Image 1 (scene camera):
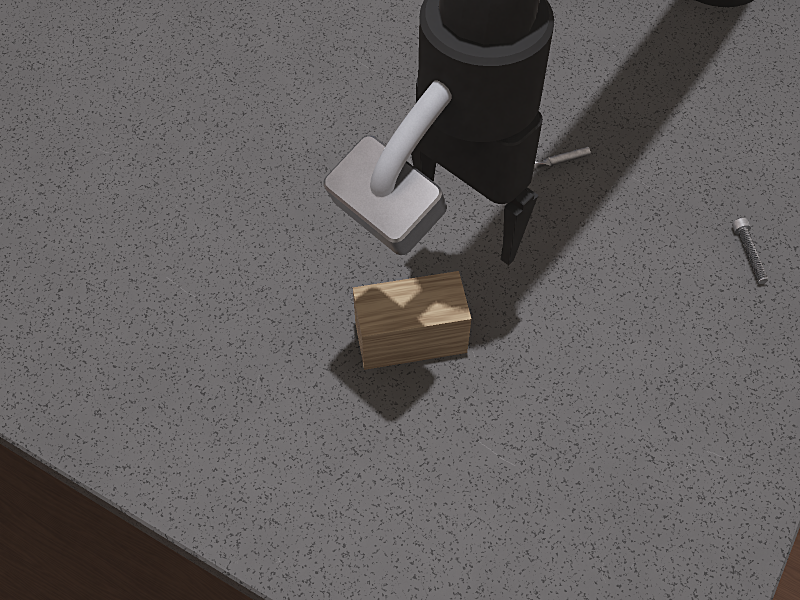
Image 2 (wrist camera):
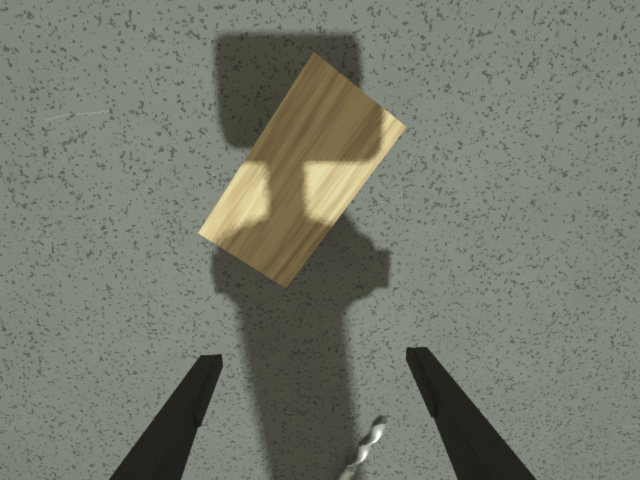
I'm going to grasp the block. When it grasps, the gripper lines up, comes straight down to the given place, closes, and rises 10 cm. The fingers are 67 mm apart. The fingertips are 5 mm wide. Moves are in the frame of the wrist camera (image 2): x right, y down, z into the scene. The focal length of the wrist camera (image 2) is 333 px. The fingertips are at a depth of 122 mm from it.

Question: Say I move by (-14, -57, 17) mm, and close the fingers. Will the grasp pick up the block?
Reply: Yes
